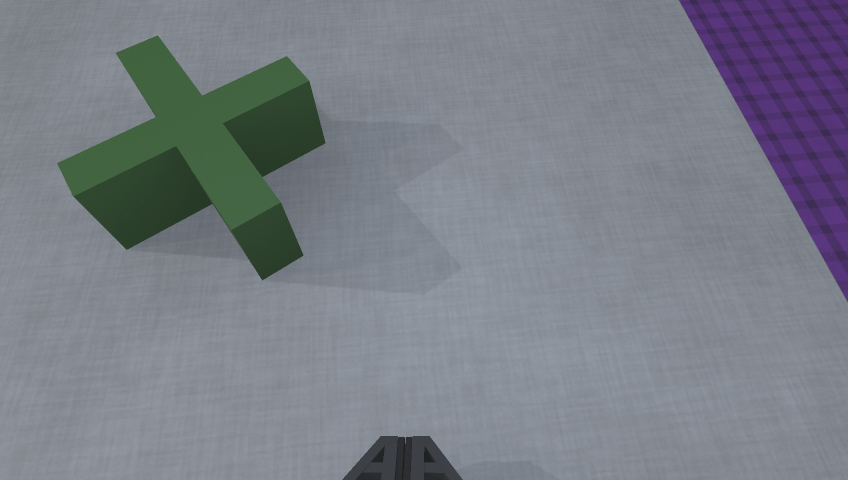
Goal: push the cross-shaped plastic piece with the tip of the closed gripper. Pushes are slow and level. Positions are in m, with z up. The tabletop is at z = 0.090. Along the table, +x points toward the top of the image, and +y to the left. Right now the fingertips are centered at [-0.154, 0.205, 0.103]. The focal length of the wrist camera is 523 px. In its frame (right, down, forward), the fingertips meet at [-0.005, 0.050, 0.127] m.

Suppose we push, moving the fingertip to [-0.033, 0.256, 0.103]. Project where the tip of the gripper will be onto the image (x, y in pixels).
[271, 93]

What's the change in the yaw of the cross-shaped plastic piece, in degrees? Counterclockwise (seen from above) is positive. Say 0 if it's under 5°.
35
